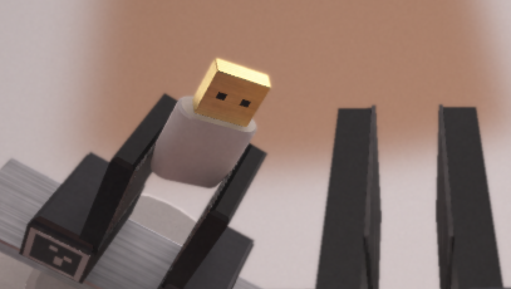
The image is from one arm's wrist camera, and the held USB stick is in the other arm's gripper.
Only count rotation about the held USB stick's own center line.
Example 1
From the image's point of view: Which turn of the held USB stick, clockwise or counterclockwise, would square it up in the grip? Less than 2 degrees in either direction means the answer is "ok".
clockwise
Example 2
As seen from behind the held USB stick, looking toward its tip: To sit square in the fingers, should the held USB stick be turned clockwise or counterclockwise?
counterclockwise
